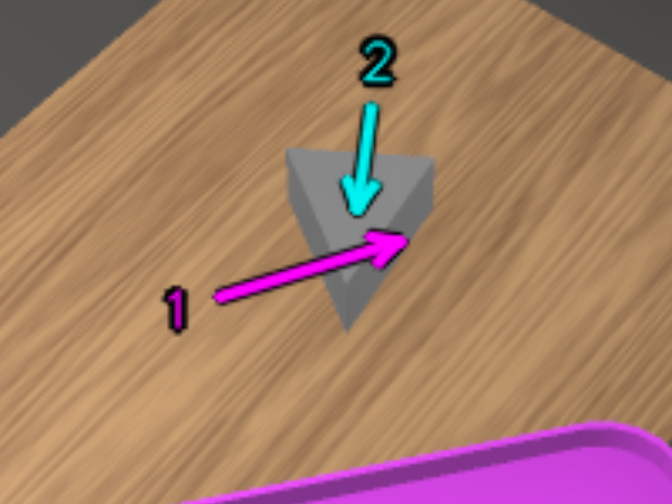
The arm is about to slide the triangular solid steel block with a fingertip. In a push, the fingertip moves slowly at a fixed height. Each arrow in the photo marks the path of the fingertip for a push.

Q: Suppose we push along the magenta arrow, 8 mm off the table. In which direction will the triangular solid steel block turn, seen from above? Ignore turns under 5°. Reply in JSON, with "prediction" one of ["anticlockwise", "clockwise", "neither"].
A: {"prediction": "anticlockwise"}
